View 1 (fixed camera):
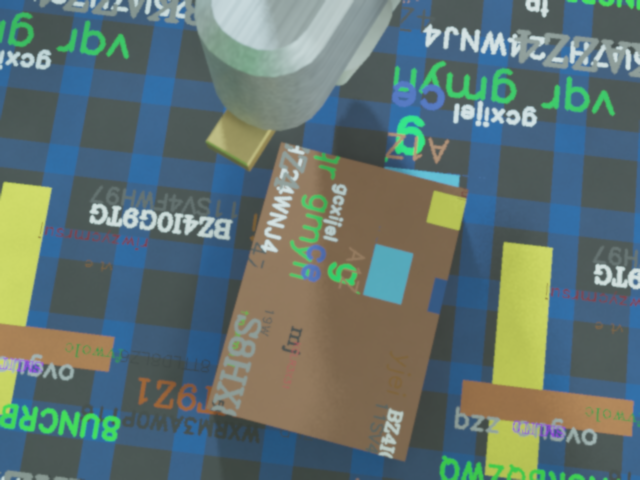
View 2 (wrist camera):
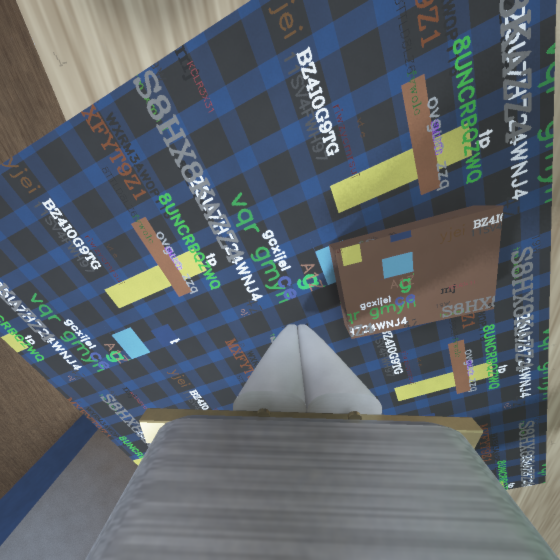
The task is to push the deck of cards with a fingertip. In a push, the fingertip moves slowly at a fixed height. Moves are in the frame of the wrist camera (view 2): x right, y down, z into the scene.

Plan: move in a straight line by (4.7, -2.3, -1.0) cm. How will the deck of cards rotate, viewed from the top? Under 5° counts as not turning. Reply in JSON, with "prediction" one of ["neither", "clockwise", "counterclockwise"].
{"prediction": "neither"}

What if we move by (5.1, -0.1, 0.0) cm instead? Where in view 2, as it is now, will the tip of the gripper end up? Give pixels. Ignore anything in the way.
(365, 328)

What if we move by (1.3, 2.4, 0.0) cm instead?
(314, 361)

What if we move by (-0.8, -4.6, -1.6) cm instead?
(286, 264)
